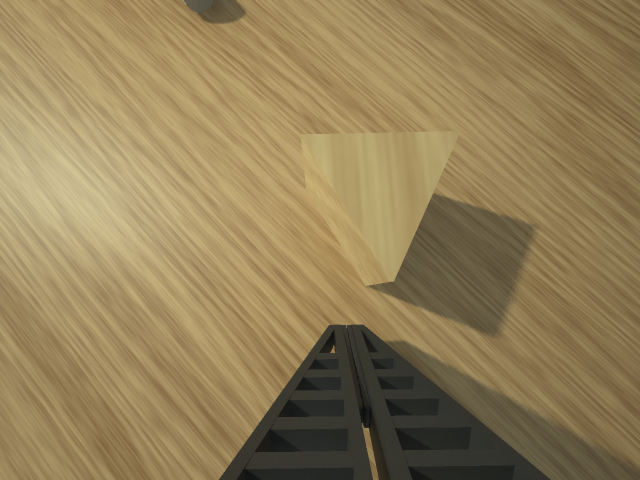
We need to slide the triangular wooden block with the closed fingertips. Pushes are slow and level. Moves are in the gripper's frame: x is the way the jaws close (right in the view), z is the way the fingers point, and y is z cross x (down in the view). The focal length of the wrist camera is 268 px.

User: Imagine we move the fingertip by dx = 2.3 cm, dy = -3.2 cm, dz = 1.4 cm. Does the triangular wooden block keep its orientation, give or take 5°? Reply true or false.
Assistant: false

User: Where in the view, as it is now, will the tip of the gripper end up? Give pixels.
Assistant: (408, 232)

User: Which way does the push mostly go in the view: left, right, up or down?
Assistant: up

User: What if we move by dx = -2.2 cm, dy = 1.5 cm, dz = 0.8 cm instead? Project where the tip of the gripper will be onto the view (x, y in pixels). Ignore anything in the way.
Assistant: (285, 355)

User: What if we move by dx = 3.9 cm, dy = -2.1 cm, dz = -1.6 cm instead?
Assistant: (502, 293)

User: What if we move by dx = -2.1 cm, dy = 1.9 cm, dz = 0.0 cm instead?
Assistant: (285, 381)
